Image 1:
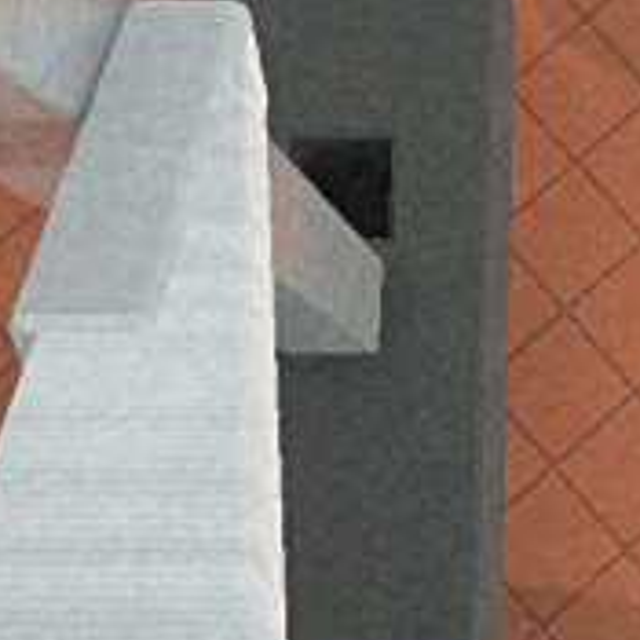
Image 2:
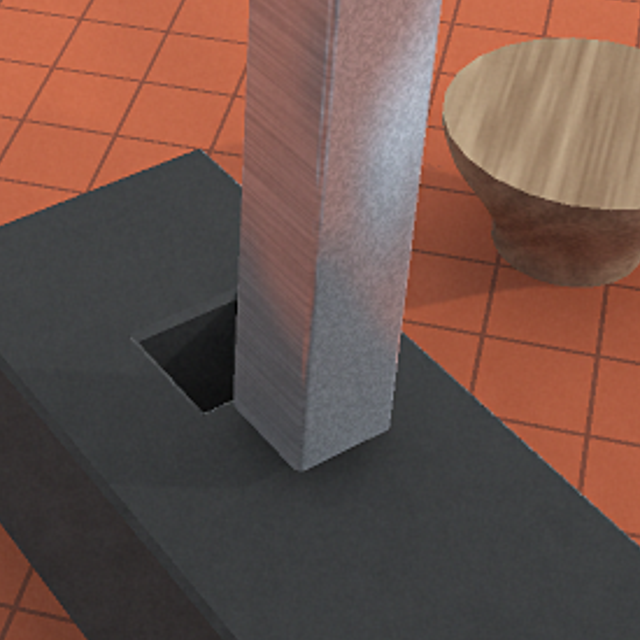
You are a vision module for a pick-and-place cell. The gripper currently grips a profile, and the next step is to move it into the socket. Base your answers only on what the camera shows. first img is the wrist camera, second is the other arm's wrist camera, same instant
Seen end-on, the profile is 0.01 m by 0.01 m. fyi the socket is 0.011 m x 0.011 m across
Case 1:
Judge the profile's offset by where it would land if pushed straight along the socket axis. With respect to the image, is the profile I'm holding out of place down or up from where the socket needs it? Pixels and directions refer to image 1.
down

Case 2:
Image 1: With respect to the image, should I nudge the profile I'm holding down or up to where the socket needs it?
up

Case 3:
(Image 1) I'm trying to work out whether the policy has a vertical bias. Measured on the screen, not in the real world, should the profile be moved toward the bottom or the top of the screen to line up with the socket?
Top
